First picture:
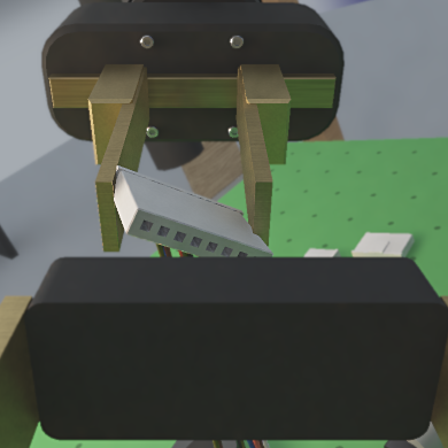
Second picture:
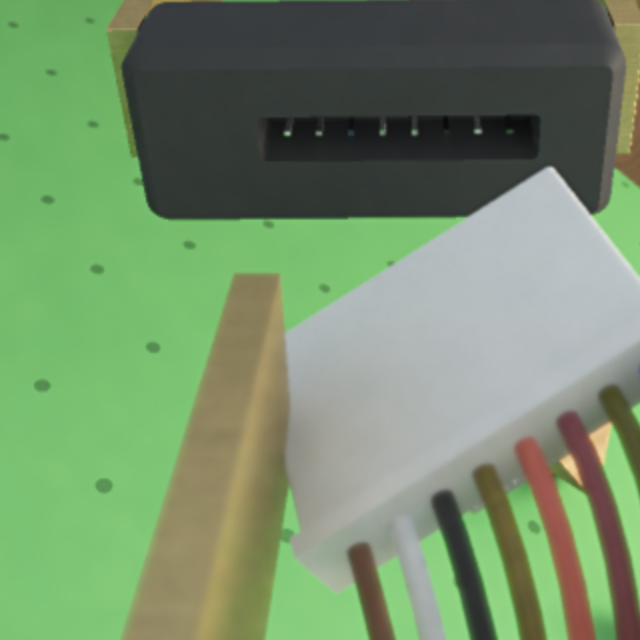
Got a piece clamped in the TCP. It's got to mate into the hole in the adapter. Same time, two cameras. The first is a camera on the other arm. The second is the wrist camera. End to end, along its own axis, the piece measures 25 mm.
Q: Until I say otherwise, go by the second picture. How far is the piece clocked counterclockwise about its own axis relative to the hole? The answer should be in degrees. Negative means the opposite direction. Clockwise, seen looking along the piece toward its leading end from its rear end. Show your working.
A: Across its leading end, its midline runs from (272, 366) to (561, 184)
Matched to the hole, that would run from (246, 311) to (573, 242)
So it's rolled about 27° counterclockwise
Final answer: 27
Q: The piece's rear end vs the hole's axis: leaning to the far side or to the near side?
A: Near side
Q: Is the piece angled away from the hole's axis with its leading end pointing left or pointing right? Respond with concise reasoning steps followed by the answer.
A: Leading end at (416, 275)
20 mm back along its center line: (483, 413)
If it were straight, that would be at (418, 425)
The difference has a component of 65.2 px right
At about 11.19 px/mm, that's 65.2 / 11.19 = 5.8 mm
Its rear end leans asin(5.8 / 20) = 17° that way, so its leading end points left
Final answer: Left
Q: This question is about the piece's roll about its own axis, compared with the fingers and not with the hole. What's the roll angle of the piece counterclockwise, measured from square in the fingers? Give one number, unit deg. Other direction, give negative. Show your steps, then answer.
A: Across its leading end, its midline runs from (272, 366) to (561, 184)
Square in the fingers, that would run from (246, 311) to (573, 243)
So it's rolled about 27° counterclockwise
Final answer: 27
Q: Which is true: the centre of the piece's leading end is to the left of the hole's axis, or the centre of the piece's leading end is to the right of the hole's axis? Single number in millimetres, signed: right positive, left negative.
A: 2.3
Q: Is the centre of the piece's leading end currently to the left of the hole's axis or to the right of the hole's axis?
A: Right
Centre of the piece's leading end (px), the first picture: (204, 244)
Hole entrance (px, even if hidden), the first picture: (215, 311)
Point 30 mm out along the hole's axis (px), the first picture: (213, 237)
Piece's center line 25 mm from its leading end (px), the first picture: (177, 200)
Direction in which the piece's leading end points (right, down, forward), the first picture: [0.29, 0.39, -0.87]
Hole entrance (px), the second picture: (398, 138)
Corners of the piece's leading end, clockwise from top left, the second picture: (255, 349), (549, 163), (572, 204), (288, 383)
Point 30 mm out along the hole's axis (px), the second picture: (395, 296)
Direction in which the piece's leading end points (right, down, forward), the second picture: [-0.29, -0.47, 0.84]
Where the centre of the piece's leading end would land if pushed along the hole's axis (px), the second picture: (415, 139)
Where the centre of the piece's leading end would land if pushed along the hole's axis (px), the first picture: (203, 312)
